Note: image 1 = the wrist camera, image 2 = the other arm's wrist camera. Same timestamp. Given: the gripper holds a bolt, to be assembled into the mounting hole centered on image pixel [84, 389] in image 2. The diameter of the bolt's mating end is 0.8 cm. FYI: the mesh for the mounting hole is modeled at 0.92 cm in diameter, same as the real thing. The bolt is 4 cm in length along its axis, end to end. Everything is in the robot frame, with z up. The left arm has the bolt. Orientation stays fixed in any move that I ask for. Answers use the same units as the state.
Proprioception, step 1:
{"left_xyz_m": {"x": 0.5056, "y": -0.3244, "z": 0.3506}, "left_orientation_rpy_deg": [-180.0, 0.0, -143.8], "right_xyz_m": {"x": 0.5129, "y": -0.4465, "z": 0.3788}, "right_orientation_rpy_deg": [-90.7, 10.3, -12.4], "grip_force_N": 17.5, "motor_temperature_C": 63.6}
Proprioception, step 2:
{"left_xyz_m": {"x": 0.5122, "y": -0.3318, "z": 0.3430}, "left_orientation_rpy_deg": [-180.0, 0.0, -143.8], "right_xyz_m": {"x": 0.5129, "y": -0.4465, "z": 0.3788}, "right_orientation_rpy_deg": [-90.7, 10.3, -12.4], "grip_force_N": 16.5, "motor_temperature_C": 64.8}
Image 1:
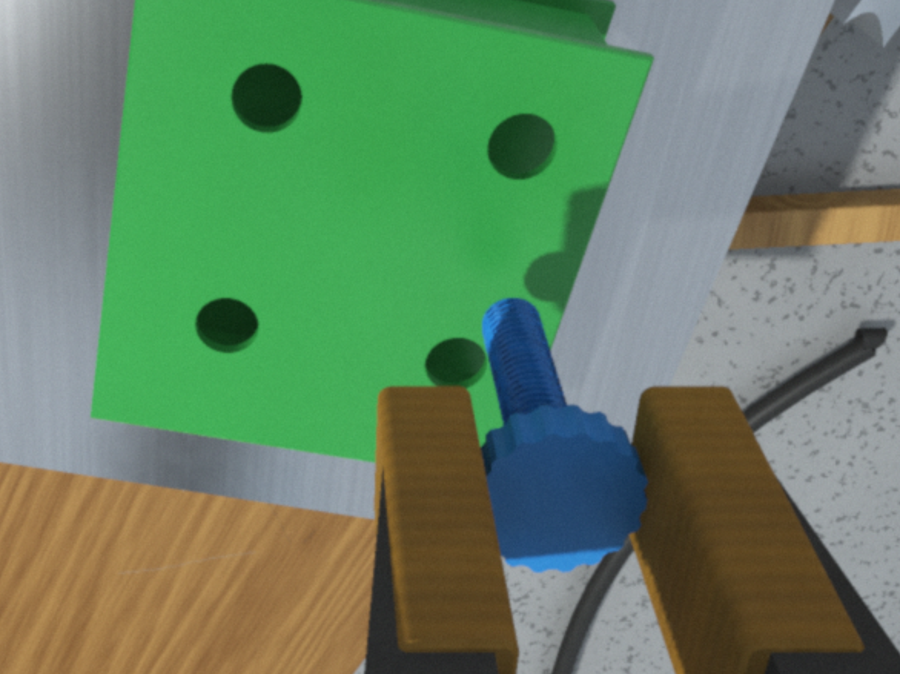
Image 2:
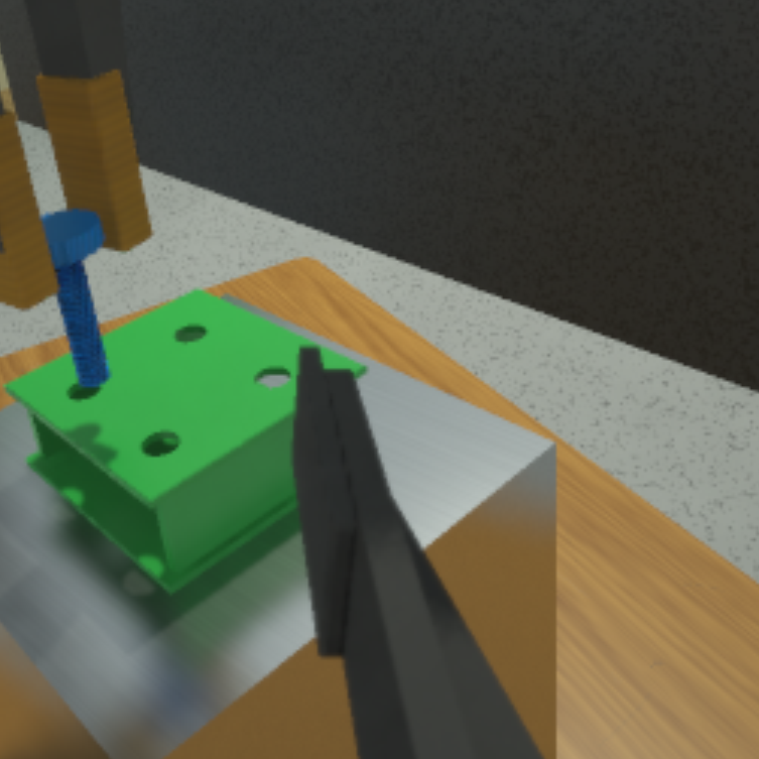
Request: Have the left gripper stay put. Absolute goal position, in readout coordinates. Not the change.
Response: {"x": 0.5122, "y": -0.3318, "z": 0.3430}
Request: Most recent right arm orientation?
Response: [-90.7, 10.3, -12.4]
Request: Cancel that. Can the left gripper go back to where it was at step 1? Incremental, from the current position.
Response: {"x": -0.0066, "y": 0.0074, "z": 0.0076}
